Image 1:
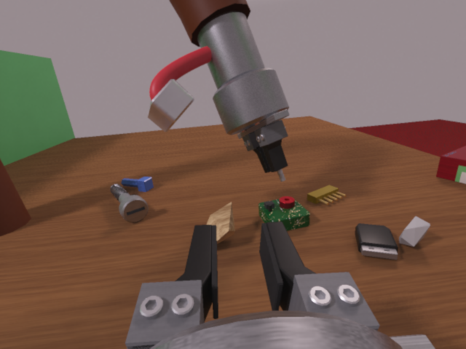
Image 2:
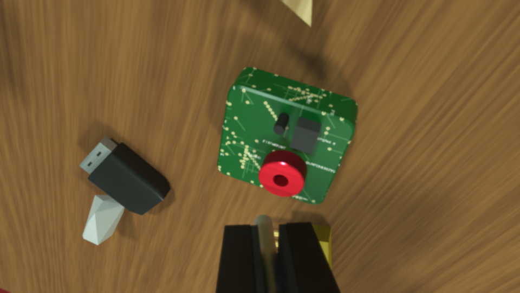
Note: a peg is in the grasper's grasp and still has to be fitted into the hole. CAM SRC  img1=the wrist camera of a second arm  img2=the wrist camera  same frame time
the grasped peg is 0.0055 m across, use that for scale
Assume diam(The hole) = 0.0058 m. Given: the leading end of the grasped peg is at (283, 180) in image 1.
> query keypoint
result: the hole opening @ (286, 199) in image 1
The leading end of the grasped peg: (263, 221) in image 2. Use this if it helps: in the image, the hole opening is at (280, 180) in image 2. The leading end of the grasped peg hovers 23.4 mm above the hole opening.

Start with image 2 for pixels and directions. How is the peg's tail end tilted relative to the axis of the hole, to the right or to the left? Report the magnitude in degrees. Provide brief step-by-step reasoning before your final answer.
Tip at (263, 221)
20 mm back along its center line: (269, 272)
If it were straight, that would be at (243, 278)
The difference has a component of 22.8 px to the right
At about 3.82 px/mm, that's 22.8 / 3.82 = 6.0 mm
Its tail end leans asin(6.0 / 20) = 17° that way, so its tip points to the left
=> Right, 17 degrees
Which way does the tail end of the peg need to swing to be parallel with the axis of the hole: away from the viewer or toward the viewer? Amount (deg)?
Away, 15 degrees
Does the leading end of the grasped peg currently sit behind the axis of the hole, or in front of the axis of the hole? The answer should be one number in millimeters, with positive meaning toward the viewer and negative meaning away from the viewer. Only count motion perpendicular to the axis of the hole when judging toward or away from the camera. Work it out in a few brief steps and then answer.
Image 2: tip at (263, 221), hole at (280, 180)
Image 1: tip at (283, 180), hole at (286, 199)
Let g be the gap along the axis, d the offset away from image 2's camera, and s the offset to the right in image 2
s ≈ -0.9 mm
In image 2 it looks 13.6 mm out along the axis: 0.71 g + 0.7 d = 13.6
In image 1 it looks -3.6 mm across the axis (right is positive): 0.91 d - 0.4 s = -3.6
Solving: g = 23.4 mm, d = -4.4 mm
=> 4.4
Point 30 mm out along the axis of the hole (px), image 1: (286, 173)
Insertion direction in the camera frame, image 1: [0.08, 0.93, 0.35]
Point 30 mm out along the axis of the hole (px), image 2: (257, 248)
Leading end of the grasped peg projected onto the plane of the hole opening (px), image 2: (281, 171)
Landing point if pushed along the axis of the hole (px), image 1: (283, 200)
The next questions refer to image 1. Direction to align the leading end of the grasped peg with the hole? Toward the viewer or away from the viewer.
Away
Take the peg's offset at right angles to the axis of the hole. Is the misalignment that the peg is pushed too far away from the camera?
No
